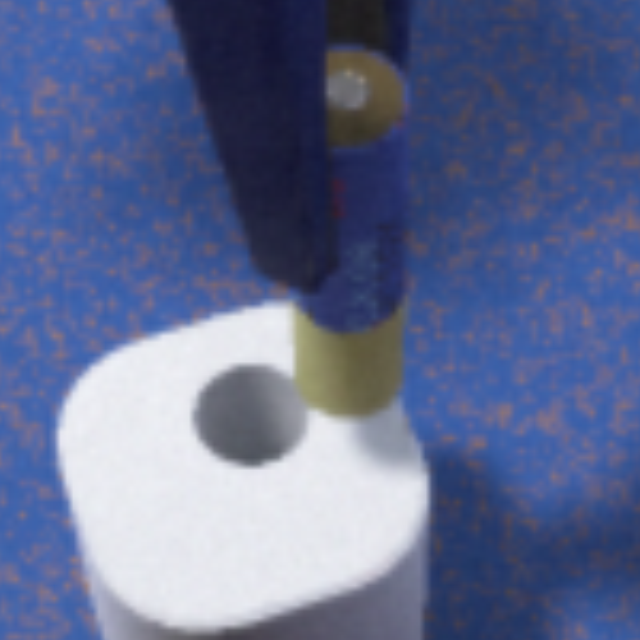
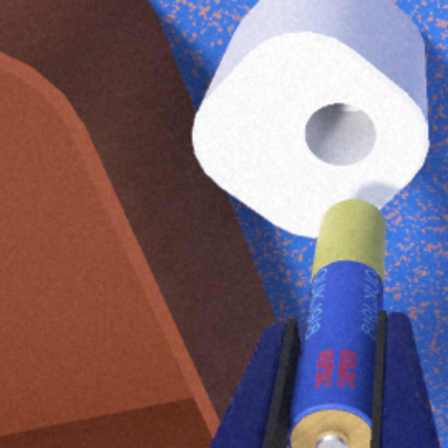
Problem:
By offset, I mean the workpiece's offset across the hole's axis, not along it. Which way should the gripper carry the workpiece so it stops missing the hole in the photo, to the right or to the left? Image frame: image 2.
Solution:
It should carry it to the left.
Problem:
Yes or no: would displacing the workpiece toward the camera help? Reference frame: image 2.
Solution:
Yes
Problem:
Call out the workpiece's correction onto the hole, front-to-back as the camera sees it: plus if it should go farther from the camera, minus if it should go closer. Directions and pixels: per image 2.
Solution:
-9 mm
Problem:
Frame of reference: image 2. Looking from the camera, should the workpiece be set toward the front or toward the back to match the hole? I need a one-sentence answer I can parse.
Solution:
It should be set toward the front.
